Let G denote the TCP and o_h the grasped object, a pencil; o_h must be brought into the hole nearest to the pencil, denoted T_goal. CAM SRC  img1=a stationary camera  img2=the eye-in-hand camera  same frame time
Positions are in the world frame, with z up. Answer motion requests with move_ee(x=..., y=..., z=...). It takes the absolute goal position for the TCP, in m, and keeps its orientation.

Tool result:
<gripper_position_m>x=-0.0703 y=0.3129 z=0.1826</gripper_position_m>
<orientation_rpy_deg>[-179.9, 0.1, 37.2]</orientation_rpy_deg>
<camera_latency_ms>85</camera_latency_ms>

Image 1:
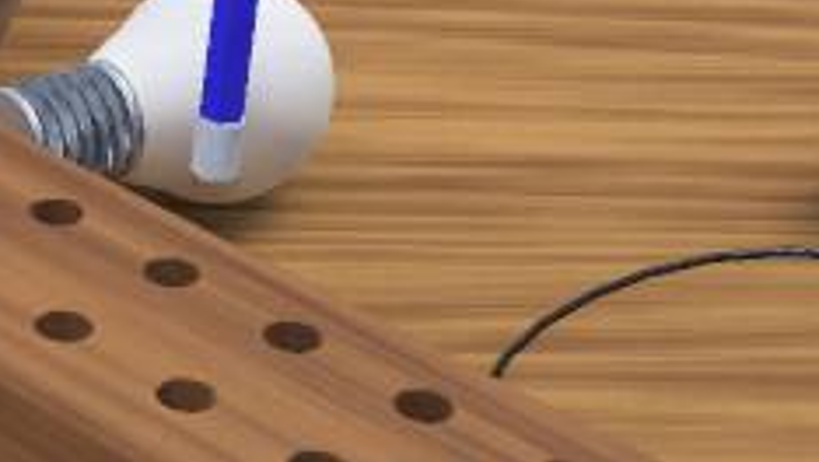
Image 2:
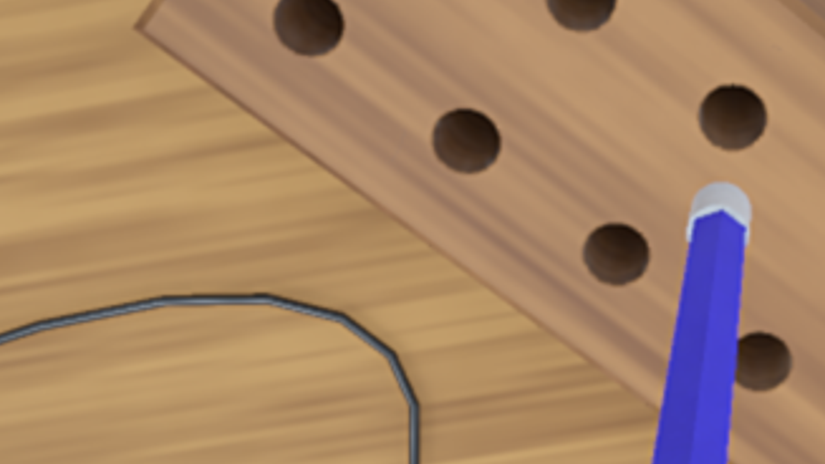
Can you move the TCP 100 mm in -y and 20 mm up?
move_ee(x=-0.0703, y=0.2129, z=0.2026)
